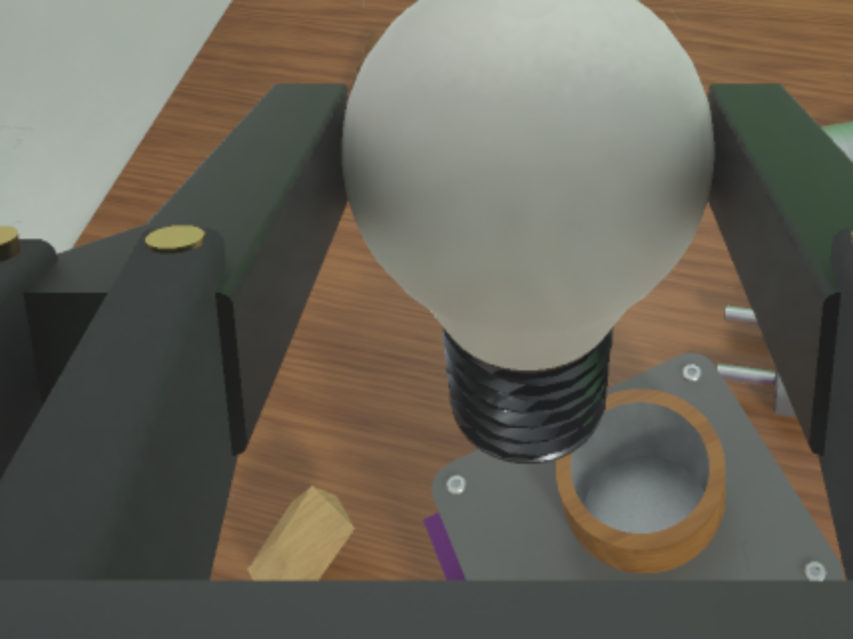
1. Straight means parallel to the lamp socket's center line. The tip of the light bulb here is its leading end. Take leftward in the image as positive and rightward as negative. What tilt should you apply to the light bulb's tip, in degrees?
-8°

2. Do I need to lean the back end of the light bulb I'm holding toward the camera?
Yes.

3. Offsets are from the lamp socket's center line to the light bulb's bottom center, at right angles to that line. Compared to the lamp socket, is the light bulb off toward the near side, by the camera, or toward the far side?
Toward the near side, 5 mm.

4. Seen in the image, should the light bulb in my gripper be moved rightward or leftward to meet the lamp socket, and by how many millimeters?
Rightward, 17 mm

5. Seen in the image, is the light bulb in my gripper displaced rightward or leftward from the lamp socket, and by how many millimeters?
Leftward, 17 mm

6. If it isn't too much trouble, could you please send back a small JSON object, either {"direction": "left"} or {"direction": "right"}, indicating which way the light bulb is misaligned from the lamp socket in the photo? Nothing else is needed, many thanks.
{"direction": "left"}
